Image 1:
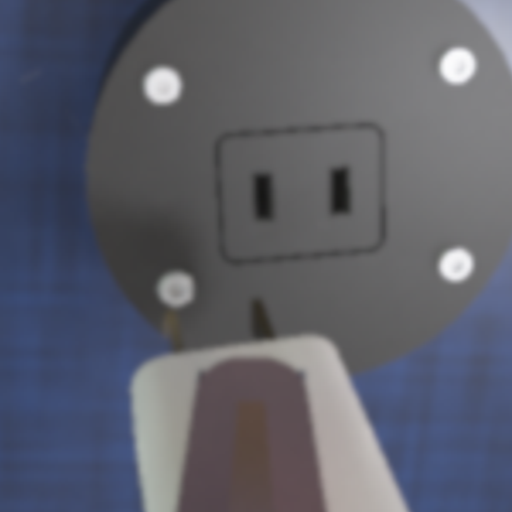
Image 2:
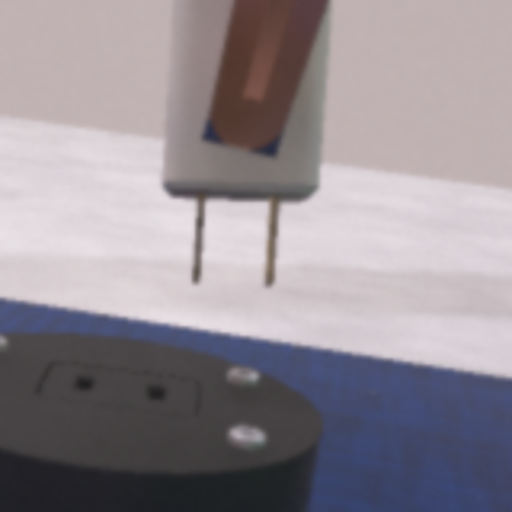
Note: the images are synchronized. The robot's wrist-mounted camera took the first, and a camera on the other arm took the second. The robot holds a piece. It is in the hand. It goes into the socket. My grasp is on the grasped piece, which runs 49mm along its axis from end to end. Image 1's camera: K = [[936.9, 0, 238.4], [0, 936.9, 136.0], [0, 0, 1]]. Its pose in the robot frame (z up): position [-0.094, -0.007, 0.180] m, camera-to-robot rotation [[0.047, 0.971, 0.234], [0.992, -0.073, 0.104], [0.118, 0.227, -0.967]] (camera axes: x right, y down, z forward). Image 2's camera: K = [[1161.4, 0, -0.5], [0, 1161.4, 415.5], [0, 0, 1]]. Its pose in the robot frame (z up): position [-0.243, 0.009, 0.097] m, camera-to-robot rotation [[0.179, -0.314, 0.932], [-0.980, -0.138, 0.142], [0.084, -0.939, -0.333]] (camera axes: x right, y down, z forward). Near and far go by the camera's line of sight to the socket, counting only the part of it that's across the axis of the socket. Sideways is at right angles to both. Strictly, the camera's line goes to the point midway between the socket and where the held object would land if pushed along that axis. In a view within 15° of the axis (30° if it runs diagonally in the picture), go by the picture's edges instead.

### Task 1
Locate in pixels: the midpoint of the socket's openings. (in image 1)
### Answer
[301, 194]
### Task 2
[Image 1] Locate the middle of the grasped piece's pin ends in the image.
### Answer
[213, 319]
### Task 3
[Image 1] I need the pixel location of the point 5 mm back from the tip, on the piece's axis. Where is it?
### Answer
[219, 342]
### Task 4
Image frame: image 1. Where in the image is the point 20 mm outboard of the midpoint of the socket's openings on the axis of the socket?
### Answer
[327, 234]
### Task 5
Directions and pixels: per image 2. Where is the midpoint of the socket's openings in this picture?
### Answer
[120, 387]
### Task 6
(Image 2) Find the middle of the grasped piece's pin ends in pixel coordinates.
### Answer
[232, 285]
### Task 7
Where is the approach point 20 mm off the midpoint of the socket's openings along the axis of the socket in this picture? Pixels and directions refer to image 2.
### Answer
[134, 276]
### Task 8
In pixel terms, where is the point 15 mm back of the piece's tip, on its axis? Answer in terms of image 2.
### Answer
[237, 200]
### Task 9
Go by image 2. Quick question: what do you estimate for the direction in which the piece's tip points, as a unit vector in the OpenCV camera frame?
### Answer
[-0.05, 1.00, 0.08]
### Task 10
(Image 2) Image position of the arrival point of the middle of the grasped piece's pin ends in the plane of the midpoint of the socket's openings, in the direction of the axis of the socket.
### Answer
[217, 380]
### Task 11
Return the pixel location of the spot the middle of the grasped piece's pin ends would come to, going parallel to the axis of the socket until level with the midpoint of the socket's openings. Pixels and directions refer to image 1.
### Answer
[203, 274]
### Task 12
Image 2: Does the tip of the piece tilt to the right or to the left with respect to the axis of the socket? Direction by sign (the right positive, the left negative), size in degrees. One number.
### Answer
4
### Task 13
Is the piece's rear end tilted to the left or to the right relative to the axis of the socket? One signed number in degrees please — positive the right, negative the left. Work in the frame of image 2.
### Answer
-4
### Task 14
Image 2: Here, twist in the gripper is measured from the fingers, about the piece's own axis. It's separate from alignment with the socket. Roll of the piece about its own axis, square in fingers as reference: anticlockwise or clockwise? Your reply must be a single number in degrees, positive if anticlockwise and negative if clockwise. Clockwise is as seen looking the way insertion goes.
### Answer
0
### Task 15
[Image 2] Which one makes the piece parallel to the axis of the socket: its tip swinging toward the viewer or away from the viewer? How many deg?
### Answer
14° away
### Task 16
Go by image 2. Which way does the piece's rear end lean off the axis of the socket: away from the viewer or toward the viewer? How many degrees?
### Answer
14° away
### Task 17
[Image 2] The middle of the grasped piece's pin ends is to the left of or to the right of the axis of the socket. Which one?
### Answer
Right
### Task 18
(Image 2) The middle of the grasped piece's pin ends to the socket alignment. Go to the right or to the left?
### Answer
Left
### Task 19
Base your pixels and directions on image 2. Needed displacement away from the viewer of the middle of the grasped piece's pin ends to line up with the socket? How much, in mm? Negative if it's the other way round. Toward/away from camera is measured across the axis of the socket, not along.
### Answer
-12.4
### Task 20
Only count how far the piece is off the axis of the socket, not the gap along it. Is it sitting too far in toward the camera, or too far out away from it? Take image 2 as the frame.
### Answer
Too far out away from it
